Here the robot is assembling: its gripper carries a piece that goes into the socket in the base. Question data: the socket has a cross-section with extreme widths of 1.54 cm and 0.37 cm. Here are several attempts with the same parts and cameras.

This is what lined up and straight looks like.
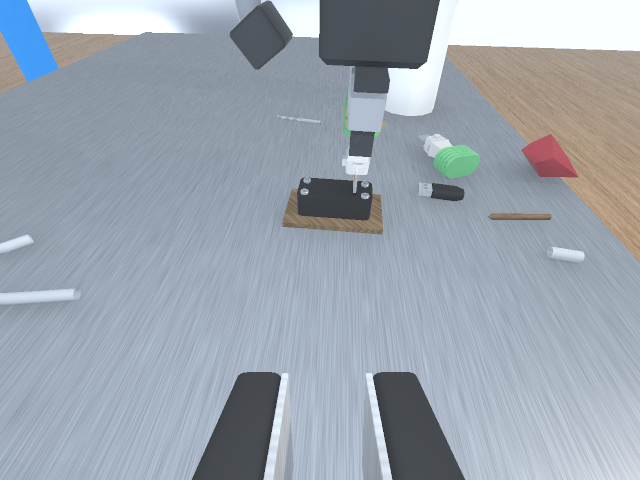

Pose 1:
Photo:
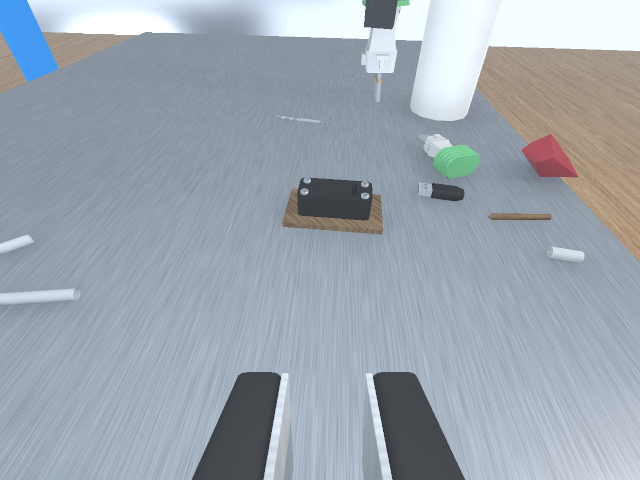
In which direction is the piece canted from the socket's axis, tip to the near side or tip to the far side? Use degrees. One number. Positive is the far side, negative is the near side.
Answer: -1
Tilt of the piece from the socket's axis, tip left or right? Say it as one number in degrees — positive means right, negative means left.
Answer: +3
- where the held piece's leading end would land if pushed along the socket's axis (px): (365, 190)
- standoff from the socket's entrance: 67.4 mm

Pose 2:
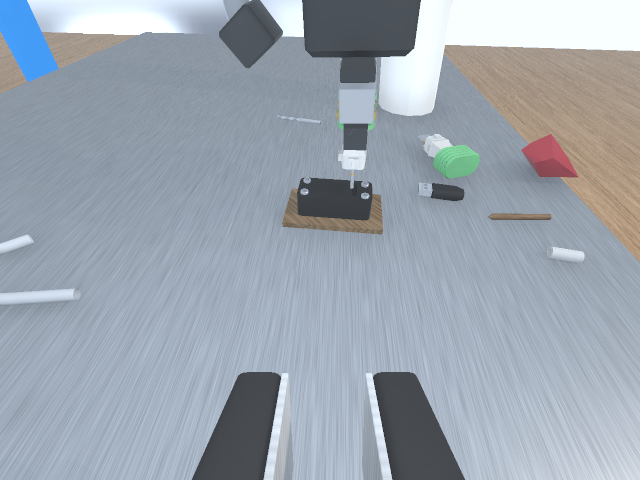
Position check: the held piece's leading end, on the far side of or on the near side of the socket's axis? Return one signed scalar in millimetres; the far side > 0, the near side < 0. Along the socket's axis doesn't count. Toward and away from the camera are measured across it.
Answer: +0.2
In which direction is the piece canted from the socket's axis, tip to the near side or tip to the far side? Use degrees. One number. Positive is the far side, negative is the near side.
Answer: 0
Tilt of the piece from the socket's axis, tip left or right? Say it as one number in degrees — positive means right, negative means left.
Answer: +1
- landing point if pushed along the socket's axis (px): (351, 189)
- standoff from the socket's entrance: 5.4 mm

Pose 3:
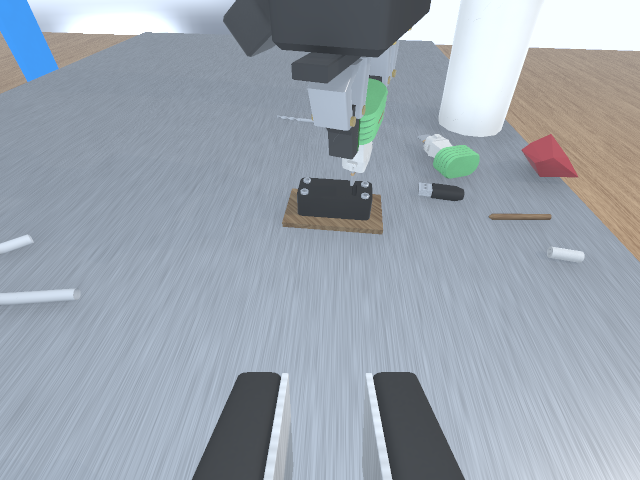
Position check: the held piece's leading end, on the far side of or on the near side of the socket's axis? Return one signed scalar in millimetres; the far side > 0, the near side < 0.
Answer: -5.2
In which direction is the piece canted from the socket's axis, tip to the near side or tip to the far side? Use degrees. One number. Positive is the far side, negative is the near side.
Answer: +16
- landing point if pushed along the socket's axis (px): (352, 193)
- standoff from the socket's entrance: 12.4 mm
